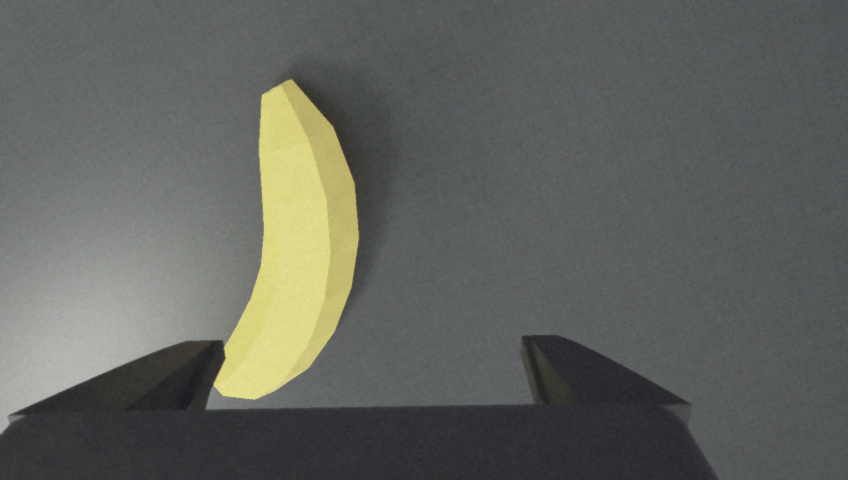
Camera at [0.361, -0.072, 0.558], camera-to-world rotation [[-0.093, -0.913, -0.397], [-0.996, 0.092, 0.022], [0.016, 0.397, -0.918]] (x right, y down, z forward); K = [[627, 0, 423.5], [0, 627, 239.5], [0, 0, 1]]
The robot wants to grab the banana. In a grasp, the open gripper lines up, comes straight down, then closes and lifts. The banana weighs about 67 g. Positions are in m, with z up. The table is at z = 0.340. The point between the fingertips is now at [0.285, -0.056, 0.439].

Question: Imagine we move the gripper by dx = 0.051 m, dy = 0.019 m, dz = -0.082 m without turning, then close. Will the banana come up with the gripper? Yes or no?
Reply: No

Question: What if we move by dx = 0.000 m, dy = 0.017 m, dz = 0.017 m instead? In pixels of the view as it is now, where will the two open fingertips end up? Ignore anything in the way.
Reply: [114, 405] and [447, 400]

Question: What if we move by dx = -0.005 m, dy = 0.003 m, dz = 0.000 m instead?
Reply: [215, 368] and [506, 363]
